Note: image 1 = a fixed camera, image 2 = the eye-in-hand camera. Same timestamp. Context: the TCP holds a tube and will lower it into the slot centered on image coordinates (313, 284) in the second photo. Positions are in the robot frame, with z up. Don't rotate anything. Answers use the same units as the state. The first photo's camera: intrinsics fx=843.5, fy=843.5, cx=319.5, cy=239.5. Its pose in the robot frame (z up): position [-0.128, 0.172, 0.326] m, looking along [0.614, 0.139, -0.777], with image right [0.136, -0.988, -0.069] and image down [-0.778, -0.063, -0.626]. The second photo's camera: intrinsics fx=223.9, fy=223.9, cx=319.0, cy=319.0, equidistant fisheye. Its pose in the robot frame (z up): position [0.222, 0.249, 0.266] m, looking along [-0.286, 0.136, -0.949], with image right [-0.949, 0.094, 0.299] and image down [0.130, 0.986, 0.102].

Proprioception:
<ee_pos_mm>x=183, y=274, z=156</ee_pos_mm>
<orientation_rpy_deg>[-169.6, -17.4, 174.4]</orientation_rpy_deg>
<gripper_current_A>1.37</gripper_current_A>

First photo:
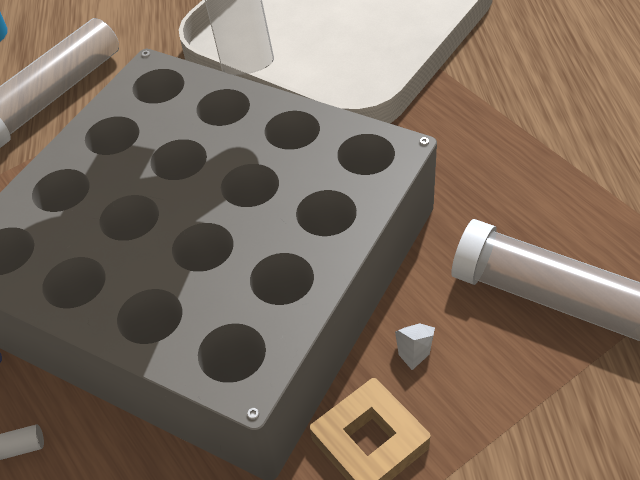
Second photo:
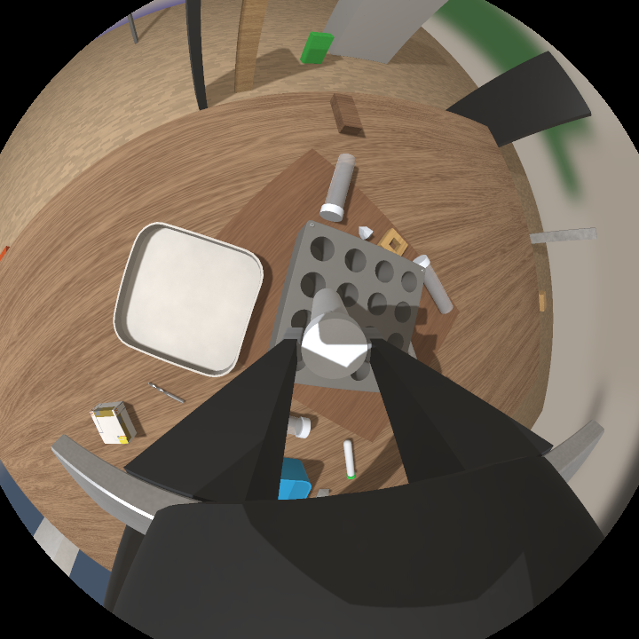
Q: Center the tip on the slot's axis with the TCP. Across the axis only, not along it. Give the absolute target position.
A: x=183, y=258, z=156
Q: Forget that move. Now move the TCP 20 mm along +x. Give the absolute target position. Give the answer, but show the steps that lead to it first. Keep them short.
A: Now at x=183, y=274, z=156
Move by x=20, y=0, z=0
x: 183 + 20 = 203
y: 274 + 0 = 274
z: 156 + 0 = 156
Answer: x=203, y=274, z=156
